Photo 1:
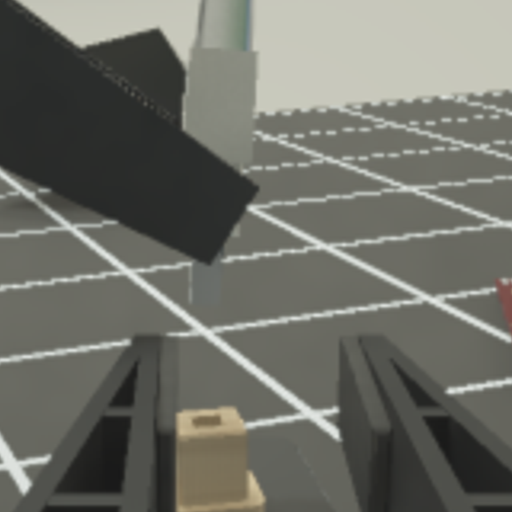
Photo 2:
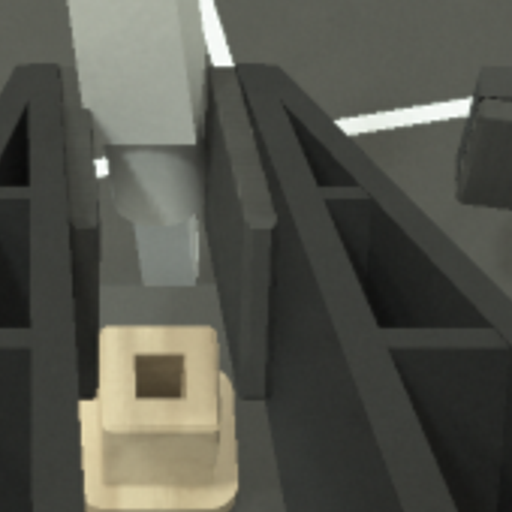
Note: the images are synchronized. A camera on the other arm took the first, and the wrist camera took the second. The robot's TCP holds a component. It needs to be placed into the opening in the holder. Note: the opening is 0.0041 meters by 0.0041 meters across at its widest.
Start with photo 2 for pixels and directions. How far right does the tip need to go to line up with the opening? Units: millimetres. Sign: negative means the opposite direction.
0.0

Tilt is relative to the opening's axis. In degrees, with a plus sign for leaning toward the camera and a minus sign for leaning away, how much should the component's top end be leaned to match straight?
+7°

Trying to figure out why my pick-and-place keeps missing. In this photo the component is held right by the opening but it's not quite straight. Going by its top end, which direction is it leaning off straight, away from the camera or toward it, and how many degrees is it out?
Away from the camera, 7°

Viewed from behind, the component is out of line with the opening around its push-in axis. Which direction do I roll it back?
Counterclockwise

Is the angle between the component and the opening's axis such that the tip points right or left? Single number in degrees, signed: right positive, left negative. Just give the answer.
9

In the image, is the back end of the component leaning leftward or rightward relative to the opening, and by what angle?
Leftward, 9°

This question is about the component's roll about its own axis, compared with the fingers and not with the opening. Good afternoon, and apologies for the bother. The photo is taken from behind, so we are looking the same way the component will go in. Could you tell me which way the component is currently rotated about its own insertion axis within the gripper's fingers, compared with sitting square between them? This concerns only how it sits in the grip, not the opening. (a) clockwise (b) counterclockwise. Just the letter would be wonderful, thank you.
a

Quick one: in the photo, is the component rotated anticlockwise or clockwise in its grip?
It's rotated clockwise in its grip.
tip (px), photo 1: (203, 303)
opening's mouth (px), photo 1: (207, 421)
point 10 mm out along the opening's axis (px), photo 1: (205, 351)
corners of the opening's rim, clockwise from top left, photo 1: (190, 417), (219, 414), (225, 425), (194, 428)
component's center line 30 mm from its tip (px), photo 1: (221, 70)
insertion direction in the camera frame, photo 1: [0.04, 0.95, 0.32]
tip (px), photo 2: (171, 266)
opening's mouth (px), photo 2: (160, 376)
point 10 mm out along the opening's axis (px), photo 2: (167, 311)
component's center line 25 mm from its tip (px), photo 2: (138, 27)
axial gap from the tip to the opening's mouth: 16.6 mm
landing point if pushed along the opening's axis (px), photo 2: (160, 376)
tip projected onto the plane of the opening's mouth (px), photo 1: (207, 421)

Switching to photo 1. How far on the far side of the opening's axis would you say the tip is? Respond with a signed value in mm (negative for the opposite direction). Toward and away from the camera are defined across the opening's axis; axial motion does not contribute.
0.0

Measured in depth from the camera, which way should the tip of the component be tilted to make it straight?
Away from the camera

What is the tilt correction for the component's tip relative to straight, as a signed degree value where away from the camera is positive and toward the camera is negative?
+9°
